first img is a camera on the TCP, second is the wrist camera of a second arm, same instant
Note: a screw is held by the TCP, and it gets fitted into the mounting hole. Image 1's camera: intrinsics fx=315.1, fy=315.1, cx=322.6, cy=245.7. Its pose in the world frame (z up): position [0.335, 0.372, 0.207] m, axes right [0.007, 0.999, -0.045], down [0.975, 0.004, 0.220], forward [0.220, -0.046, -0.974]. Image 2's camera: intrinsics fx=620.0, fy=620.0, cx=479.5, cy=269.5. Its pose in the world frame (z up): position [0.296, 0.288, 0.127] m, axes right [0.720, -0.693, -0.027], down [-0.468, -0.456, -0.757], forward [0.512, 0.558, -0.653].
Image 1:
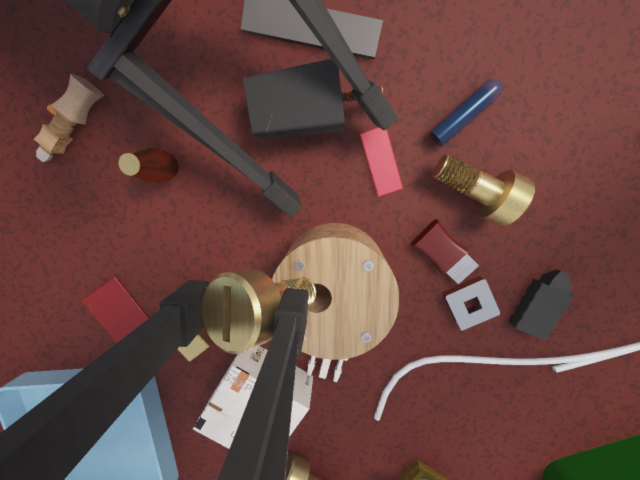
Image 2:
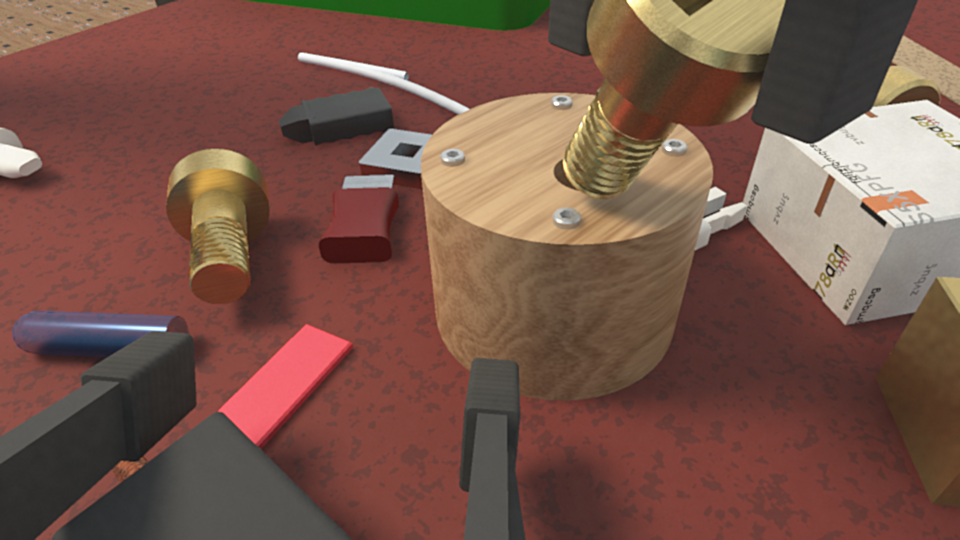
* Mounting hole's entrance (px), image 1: (316, 298)
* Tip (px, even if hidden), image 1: (303, 291)
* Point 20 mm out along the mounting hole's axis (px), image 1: (313, 314)
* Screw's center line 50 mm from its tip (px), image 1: (228, 313)
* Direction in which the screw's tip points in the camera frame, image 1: [0.50, -0.03, 0.87]
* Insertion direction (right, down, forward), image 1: [0.05, -0.22, 0.97]
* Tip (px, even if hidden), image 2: (596, 168)
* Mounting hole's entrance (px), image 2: (589, 172)
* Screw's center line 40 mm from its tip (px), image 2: (686, 33)
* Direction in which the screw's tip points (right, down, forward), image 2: [-0.18, 0.38, 0.91]
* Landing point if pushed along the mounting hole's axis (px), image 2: (594, 192)
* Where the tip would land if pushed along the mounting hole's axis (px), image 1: (304, 287)
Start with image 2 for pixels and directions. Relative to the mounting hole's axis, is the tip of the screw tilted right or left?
Left
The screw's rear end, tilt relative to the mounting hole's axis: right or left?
Right
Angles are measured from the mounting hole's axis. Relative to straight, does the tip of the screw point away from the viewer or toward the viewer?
away
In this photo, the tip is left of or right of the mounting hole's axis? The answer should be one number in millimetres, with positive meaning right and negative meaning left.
1.5
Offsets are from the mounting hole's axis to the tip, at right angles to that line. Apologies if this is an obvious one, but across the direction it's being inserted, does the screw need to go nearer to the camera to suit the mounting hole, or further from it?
further
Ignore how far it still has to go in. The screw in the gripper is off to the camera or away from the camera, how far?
To the camera, 8.2 mm.
